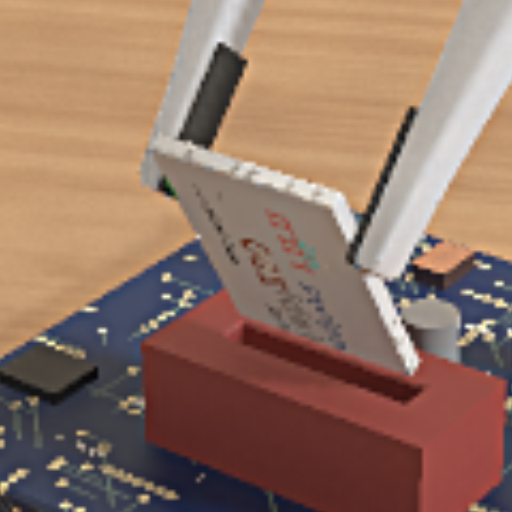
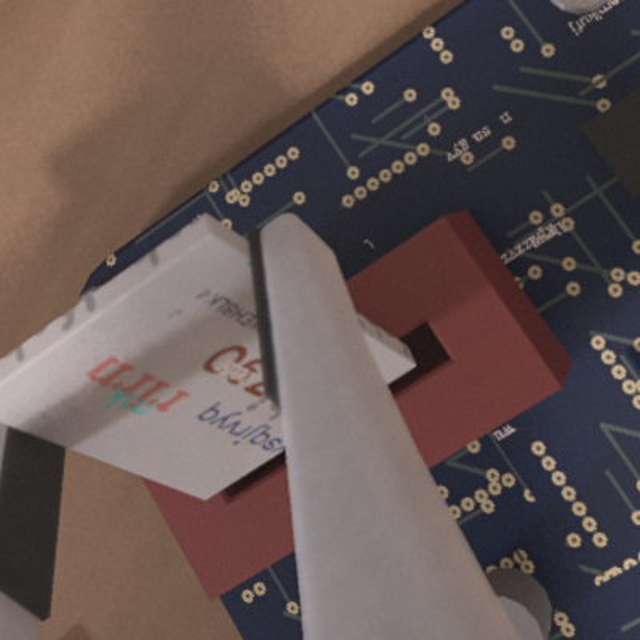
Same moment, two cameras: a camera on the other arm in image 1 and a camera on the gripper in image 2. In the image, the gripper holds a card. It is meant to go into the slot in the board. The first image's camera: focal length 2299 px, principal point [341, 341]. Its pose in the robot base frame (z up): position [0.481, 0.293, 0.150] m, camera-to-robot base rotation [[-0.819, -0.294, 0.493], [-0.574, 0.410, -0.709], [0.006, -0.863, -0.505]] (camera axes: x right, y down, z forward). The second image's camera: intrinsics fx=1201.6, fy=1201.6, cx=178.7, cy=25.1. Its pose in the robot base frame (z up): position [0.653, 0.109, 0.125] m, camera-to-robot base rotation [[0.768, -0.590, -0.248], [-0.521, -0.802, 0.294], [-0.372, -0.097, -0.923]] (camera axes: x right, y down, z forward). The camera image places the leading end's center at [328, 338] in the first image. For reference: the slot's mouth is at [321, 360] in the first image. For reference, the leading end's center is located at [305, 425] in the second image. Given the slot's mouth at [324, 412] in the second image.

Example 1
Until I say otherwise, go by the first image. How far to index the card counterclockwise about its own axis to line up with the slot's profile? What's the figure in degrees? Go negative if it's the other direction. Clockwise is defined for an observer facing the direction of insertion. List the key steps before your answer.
Across its leading end, its midline runs from [323, 345] to [333, 331]
Matched to the slot, that would run from [323, 345] to [333, 331]
So it's rolled about 0°
Answer: 0
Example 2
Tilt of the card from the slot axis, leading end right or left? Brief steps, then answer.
Leading end at [328, 338]
30 mm back along its center line: [248, 181]
If it were straight, that would be at [329, 100]
The difference has a component of 79.2 px left
At about 9.37 px/mm, that's 79.2 / 9.37 = 8.5 mm
Its back end leans asin(8.5 / 30) = 16° that way, so its leading end points right
Answer: Right
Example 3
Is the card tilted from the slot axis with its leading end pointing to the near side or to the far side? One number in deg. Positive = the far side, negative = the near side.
25
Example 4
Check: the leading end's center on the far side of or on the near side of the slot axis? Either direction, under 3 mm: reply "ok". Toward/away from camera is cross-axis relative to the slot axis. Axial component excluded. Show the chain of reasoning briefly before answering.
The first image: leading end at [328, 338], slot at [321, 360]
The second image: leading end at [305, 425], slot at [324, 412]
Let g be the gap along the axis, d the offset away from the first image's camera, and s the offset to the right in the first image
s ≈ 0.8 mm
In the first image it looks 2.6 mm out along the axis: 0.86 g + 0.51 d = 2.6
In the second image it looks -0.2 mm across the axis (down is positive): 0.86 d + 0.51 s = -0.2
Solving: g = 3.4 mm, d = -0.7 mm
Answer: ok
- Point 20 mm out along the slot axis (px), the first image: [322, 207]
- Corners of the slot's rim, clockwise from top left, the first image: [223, 335], [243, 321], [423, 387], [404, 402]
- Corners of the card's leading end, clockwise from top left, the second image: [200, 480], [407, 346], [417, 366], [206, 500]
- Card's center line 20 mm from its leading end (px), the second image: [177, 360]
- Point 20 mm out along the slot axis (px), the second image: [257, 464]
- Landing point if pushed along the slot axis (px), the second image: [315, 417]
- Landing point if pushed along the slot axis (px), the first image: [328, 364]
